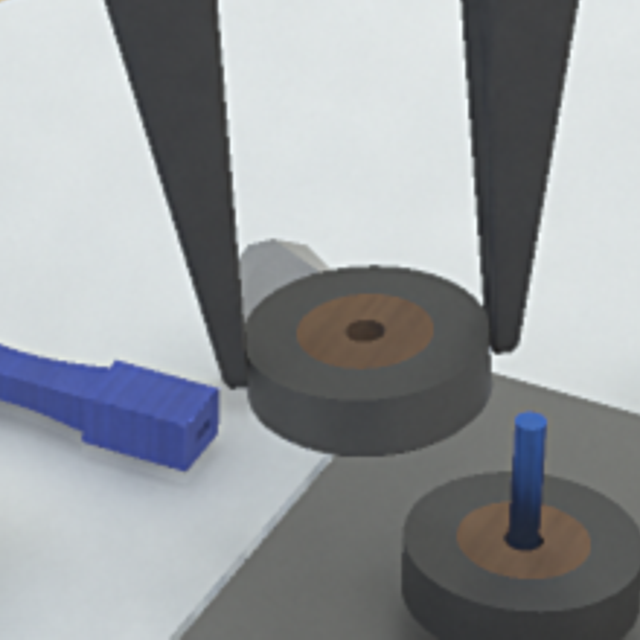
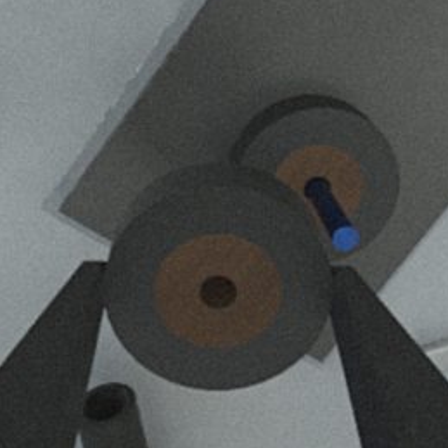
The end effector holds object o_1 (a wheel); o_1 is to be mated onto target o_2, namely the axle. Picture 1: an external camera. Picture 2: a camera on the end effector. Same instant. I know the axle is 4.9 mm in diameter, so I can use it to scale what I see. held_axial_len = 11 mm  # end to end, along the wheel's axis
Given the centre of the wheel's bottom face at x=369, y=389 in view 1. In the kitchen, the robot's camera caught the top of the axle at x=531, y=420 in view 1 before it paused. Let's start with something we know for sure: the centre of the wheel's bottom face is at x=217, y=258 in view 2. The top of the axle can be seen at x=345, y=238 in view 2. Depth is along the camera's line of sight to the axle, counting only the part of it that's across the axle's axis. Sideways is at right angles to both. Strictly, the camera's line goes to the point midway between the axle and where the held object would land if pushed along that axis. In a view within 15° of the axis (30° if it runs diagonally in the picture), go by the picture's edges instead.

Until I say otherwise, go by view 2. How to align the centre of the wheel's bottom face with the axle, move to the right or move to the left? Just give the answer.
Right
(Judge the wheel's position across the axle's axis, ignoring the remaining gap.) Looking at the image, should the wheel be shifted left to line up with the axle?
No
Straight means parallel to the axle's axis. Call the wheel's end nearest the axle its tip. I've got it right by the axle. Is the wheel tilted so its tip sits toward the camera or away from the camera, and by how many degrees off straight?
Tip away from the camera, 2.3°
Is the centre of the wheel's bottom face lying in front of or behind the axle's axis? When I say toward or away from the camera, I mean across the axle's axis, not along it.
In front
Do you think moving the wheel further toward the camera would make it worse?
Yes
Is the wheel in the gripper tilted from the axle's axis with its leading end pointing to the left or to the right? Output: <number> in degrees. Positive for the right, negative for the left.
+5.1
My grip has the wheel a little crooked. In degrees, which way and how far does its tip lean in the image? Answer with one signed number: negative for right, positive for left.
-5.1°
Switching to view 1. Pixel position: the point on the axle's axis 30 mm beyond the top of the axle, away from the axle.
x=541, y=253
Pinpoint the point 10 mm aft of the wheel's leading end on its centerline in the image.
x=365, y=334
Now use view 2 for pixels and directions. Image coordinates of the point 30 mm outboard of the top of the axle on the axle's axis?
x=401, y=337
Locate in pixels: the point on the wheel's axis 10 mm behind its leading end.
x=218, y=290
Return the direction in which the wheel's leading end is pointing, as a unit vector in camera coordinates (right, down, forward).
[-0.01, -0.24, 0.97]
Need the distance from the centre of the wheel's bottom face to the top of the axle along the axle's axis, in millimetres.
7 mm
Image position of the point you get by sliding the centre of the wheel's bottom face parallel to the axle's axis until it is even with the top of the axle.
x=213, y=239
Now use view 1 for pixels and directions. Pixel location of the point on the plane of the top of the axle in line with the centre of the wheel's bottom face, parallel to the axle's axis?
x=368, y=426
